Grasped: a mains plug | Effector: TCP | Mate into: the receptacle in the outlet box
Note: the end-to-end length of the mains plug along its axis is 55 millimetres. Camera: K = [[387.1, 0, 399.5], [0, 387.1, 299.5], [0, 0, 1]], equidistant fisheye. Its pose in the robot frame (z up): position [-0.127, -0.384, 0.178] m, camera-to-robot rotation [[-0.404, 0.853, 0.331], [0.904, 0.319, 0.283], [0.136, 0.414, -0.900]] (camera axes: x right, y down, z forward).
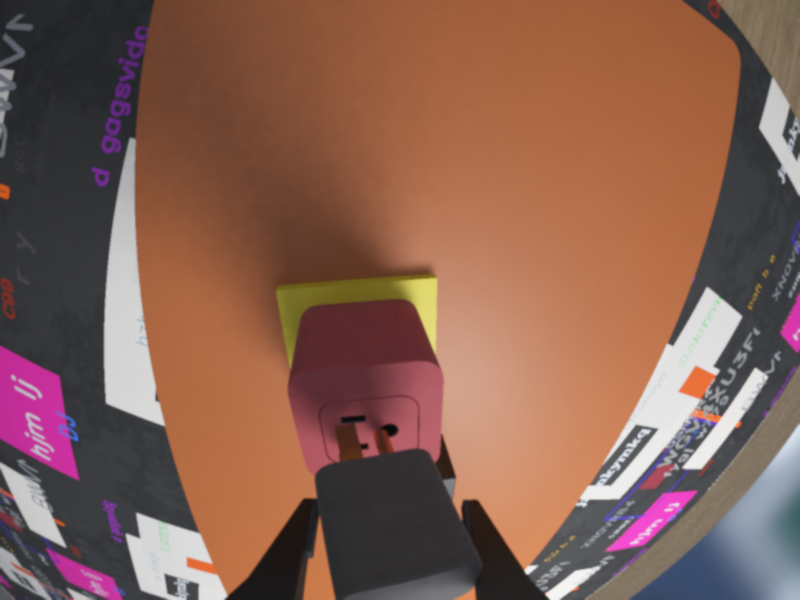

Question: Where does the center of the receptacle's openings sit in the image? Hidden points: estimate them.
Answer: (370, 432)
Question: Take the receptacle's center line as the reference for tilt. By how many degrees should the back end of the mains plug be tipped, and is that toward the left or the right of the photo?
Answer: 8°, toward the left.
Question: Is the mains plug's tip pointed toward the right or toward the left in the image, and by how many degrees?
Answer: Toward the left, 8°
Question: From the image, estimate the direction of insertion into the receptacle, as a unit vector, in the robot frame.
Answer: [0.00, 0.00, -1.00]
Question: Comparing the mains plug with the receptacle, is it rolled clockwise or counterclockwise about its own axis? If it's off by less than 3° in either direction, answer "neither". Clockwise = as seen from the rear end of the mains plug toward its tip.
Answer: neither
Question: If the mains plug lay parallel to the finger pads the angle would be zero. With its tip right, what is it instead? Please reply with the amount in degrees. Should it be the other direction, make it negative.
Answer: -15
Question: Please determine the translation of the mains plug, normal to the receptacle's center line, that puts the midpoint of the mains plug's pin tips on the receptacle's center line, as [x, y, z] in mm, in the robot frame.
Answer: [-0.9, 2.8, 0.0]
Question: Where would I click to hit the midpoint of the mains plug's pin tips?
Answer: (362, 437)
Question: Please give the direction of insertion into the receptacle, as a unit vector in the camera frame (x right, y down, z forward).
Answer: [-0.14, -0.41, 0.90]
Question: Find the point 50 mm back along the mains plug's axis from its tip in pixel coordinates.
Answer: (405, 578)
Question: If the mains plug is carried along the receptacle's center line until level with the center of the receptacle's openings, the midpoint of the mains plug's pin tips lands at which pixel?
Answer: (361, 432)
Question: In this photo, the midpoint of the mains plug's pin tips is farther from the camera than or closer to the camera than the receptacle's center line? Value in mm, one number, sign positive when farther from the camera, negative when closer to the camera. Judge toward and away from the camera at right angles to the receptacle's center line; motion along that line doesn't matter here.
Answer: 0
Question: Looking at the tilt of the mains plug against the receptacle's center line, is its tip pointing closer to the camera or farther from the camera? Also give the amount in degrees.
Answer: closer, 1°
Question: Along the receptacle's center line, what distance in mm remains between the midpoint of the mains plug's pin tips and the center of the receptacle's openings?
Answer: 2 mm
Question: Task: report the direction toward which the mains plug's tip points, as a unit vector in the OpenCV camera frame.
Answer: [-0.26, -0.42, 0.87]
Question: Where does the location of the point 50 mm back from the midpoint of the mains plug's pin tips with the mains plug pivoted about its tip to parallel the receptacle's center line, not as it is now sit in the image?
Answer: (377, 581)
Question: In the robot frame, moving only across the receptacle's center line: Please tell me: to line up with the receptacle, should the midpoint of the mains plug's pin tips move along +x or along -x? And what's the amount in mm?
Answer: -x, 1 mm
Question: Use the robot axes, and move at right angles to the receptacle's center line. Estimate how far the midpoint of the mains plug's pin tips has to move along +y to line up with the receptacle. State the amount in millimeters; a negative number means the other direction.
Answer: 3
